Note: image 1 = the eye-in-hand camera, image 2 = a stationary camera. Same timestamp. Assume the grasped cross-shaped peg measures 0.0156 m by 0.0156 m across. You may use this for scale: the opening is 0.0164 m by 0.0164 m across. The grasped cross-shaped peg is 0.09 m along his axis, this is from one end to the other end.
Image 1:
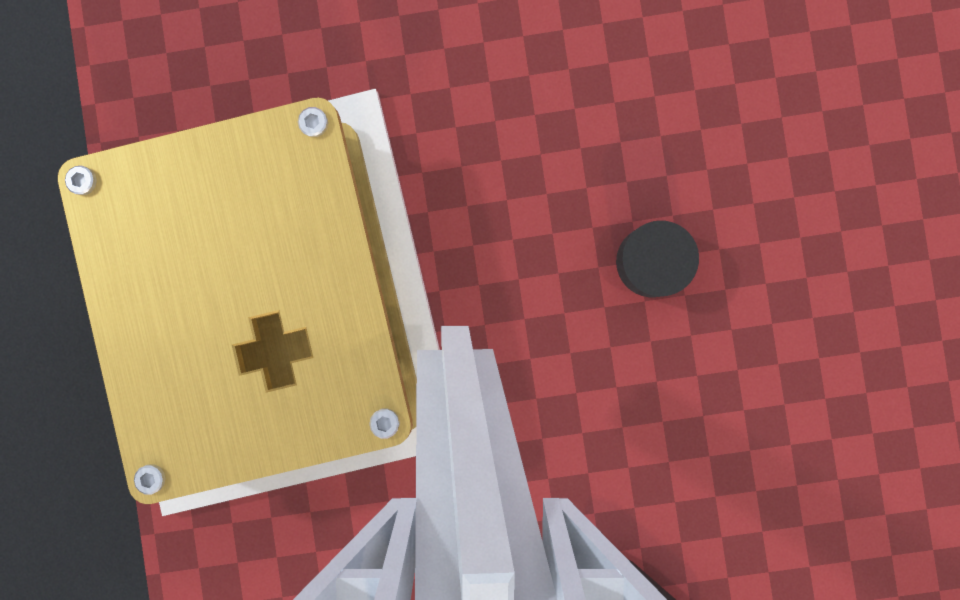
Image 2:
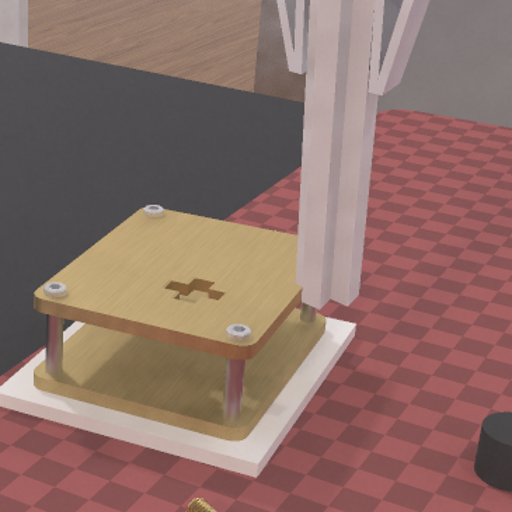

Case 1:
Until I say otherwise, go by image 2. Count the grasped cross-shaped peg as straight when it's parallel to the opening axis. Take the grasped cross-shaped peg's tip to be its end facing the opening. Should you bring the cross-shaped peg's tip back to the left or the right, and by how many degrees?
The left, 3°
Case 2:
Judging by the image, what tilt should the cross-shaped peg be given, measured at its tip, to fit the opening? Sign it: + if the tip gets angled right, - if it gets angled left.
-3°
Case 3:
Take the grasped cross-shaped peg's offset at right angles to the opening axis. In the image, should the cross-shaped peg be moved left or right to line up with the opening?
Left
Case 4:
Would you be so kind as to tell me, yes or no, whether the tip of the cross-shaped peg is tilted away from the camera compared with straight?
Yes
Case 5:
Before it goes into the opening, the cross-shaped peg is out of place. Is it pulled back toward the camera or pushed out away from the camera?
Pulled back
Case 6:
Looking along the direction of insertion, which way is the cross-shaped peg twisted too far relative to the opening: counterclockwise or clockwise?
clockwise
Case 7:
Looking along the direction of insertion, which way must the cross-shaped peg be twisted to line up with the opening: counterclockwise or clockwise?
counterclockwise
